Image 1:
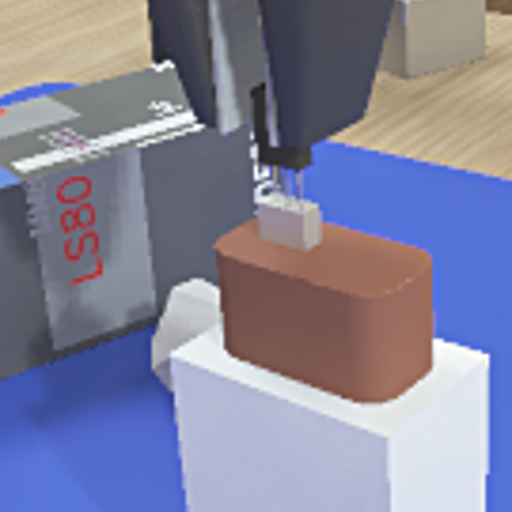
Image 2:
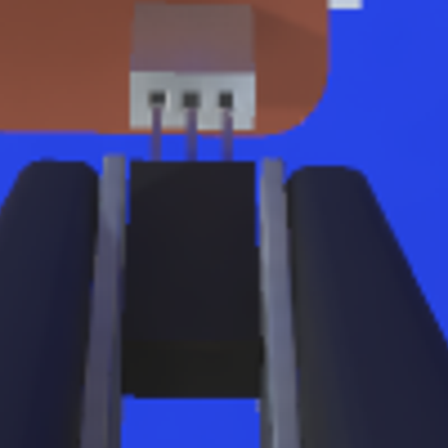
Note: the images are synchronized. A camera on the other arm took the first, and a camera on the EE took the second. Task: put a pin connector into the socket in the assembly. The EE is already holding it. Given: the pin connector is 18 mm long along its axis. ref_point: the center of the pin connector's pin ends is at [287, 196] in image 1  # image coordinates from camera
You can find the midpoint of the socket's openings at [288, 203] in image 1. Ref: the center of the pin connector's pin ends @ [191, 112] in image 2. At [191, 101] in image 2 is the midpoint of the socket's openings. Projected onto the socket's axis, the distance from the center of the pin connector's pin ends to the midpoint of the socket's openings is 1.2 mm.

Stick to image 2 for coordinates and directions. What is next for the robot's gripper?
It's lined up and straight, so slide it straight in.
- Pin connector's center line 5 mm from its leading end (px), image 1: [284, 168]
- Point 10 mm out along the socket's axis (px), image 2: [190, 226]
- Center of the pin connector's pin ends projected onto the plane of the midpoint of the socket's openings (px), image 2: [191, 99]
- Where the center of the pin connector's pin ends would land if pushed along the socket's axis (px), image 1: [287, 203]
